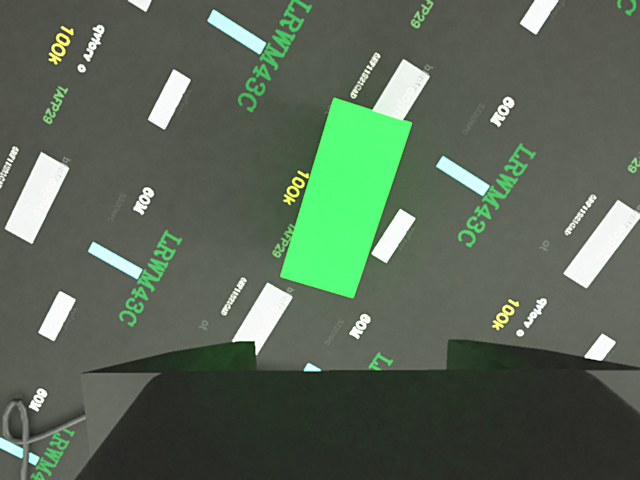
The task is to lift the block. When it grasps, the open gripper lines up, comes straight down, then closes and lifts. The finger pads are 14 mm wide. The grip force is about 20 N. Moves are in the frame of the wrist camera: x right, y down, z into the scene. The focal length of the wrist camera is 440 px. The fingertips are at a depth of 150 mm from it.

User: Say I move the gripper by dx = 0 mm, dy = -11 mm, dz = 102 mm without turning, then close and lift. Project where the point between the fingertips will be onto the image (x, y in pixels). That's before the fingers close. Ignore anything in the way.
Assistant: (338, 290)

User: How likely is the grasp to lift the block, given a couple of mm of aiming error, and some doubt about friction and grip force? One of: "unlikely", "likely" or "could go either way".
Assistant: unlikely
